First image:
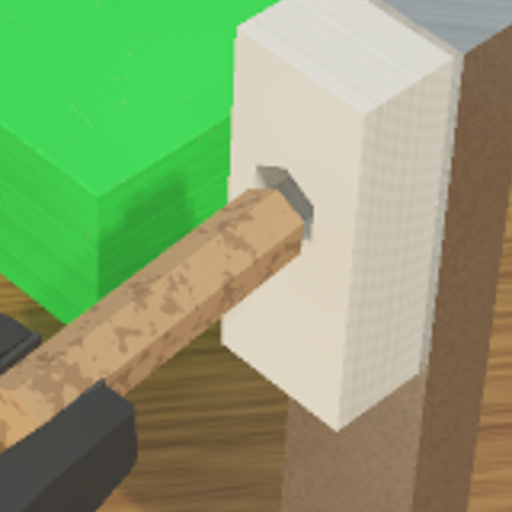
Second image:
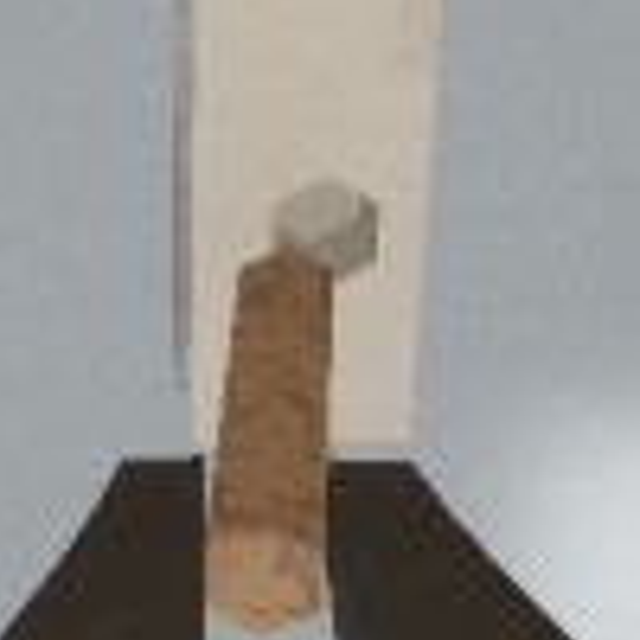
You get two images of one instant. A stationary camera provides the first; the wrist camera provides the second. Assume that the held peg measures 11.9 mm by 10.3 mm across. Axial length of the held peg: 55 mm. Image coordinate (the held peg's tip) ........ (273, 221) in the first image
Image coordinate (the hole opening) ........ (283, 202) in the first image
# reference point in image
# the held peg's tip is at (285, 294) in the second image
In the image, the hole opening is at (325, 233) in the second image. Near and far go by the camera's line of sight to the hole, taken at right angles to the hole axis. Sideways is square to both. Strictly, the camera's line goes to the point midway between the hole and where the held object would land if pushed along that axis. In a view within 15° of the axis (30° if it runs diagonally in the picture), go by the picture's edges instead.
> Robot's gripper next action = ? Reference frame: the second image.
Swing the held peg's back end 8° right, pivoting on its tip. Shift the held peg 6.0 mm right and 2.8 mm closer to the camera. Then push it straight in.
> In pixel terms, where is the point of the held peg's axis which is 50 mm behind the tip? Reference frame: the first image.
(38, 404)
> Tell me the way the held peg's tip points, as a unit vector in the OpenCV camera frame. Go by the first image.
[0.61, -0.44, 0.66]
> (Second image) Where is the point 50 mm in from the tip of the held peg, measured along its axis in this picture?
(265, 548)
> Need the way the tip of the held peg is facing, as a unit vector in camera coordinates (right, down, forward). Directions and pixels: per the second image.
[0.08, -0.51, 0.86]
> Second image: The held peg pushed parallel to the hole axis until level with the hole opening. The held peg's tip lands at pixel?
(279, 270)
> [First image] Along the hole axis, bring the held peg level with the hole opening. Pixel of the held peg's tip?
(309, 198)
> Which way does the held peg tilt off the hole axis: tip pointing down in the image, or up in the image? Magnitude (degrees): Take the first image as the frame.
Up, 4°
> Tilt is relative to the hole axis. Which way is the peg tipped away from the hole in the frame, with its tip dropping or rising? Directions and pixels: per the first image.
rising
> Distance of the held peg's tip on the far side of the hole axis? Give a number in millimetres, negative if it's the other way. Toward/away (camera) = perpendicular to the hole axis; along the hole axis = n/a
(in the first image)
-6.4
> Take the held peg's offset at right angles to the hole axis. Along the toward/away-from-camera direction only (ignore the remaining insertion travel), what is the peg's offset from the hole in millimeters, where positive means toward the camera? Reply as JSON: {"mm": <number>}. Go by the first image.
{"mm": 6.4}
